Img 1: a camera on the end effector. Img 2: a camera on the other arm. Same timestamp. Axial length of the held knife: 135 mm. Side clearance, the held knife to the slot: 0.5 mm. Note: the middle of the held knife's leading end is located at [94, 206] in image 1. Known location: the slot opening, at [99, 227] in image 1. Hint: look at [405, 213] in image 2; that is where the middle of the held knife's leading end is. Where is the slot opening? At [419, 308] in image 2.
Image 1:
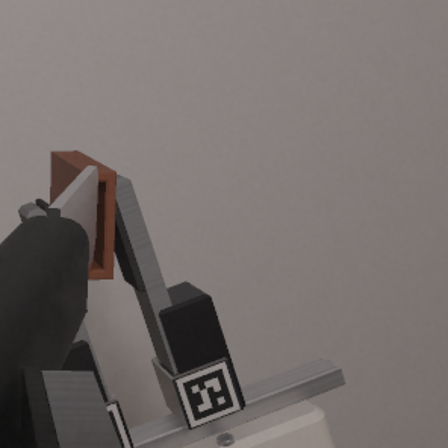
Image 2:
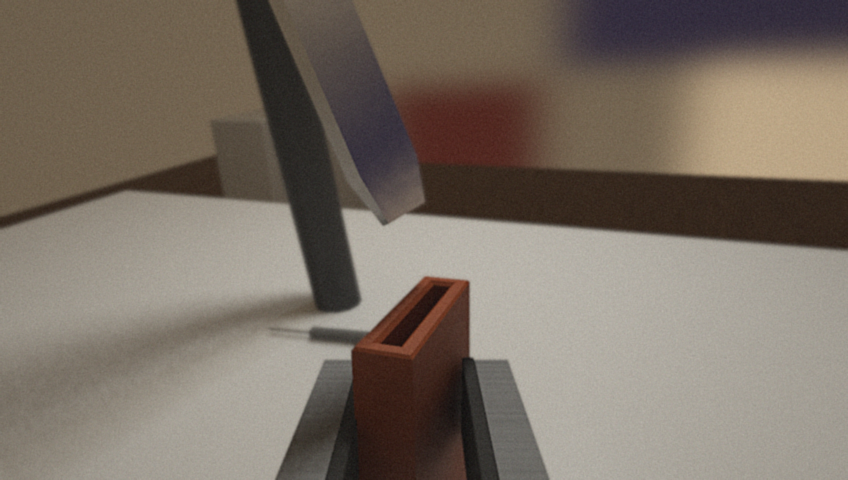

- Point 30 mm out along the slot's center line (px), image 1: [136, 257]
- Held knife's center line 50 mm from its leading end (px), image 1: [59, 259]
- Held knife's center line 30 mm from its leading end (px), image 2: [330, 34]
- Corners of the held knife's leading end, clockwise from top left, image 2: [382, 226], [419, 204], [425, 202], [388, 224]
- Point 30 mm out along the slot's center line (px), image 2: [414, 104]
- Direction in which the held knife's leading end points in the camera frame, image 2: [0.39, 0.91, 0.13]
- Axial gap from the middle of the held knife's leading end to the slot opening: 13 mm
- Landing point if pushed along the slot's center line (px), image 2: [407, 286]
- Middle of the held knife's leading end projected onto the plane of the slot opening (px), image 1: [81, 196]
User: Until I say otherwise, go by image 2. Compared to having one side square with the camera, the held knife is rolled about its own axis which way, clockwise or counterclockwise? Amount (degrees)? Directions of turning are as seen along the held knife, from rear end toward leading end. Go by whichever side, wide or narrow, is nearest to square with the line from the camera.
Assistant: Clockwise, 25°
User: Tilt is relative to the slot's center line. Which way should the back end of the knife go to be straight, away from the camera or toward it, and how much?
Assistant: Toward the camera, 9 degrees.
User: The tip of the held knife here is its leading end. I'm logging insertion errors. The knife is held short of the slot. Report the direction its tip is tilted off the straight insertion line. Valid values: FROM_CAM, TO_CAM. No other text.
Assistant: TO_CAM
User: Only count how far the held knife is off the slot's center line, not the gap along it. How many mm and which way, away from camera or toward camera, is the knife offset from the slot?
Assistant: 9 mm away from the camera.
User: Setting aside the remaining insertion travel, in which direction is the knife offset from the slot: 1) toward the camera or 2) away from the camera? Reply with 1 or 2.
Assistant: 2
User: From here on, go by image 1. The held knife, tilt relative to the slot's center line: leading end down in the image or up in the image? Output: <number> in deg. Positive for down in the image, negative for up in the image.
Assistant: 0
